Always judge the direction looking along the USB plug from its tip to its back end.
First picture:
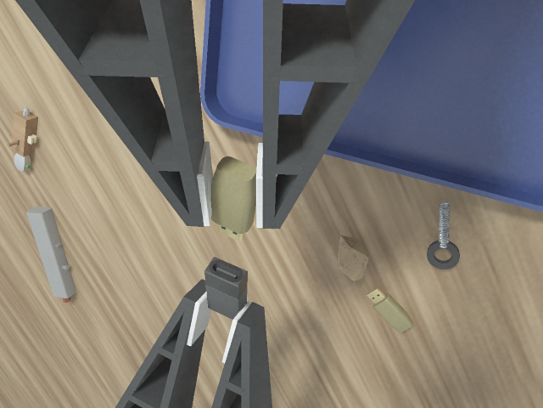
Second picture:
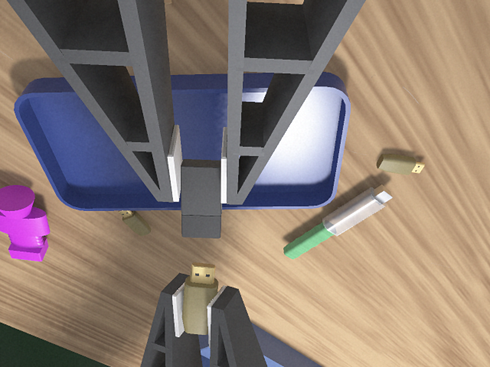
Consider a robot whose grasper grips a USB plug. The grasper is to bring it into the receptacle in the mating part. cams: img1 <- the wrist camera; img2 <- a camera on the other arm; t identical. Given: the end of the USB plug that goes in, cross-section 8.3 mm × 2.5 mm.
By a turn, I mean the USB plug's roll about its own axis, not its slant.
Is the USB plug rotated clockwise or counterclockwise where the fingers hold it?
Counterclockwise
